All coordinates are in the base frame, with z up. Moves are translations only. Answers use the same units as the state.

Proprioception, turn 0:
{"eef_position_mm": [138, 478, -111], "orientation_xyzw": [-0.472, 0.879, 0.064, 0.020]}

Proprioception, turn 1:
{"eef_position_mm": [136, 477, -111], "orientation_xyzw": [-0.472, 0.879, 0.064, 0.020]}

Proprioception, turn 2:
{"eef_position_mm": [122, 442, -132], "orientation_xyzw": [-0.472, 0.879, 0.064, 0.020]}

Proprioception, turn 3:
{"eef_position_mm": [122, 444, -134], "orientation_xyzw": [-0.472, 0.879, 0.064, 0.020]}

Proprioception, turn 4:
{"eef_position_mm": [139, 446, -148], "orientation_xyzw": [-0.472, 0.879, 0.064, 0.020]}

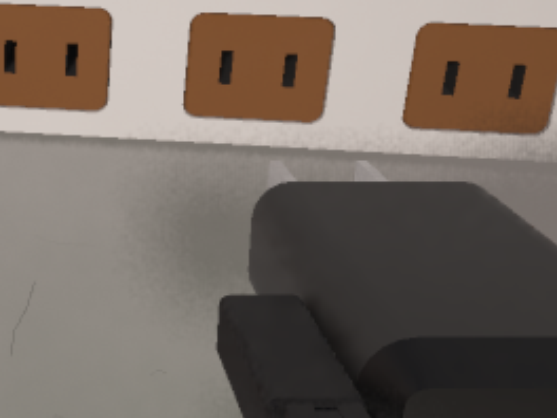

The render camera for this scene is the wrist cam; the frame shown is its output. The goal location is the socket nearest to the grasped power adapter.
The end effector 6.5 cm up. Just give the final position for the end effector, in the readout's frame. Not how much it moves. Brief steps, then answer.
Now at [139, 446, -148]
Move by [0, 0, 65]
x: 139 + 0 = 139
y: 446 + 0 = 446
z: -148 + 65 = -83
Answer: [139, 446, -83]
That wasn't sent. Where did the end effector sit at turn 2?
[122, 442, -132]
